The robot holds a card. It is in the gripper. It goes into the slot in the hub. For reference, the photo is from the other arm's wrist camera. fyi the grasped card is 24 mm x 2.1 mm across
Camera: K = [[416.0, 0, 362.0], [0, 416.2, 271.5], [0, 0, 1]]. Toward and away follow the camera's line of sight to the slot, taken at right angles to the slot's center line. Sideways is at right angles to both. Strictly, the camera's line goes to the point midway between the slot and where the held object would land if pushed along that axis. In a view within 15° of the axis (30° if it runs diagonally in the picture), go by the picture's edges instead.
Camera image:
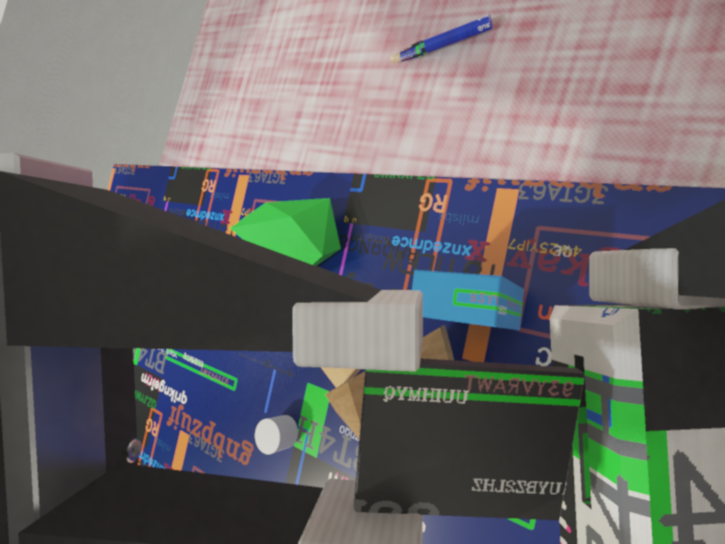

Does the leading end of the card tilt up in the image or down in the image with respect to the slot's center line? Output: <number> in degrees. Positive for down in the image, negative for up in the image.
5
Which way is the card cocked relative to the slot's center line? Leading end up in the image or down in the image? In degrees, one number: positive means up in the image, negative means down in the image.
-5
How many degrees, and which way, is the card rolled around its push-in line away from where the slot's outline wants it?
13° clockwise.
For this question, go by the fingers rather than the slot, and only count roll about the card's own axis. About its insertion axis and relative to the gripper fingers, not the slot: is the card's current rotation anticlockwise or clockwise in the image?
clockwise
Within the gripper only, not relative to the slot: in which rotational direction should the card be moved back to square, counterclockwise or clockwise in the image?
Counterclockwise
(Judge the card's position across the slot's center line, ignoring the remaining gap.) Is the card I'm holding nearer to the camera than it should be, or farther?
It's nearer than it should be.
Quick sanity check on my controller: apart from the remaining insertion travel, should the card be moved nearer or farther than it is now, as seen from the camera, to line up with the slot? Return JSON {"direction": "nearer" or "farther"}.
{"direction": "farther"}
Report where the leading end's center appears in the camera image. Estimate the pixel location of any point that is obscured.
(569, 445)
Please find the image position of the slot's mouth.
(582, 429)
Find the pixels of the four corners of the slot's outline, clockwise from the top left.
(574, 354), (583, 356), (591, 510), (581, 501)
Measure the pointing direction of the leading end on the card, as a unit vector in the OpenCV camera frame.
[1.00, 0.07, 0.05]
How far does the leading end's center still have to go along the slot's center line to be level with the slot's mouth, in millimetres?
5.8 mm
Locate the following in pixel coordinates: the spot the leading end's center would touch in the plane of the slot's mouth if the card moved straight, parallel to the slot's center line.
(605, 443)
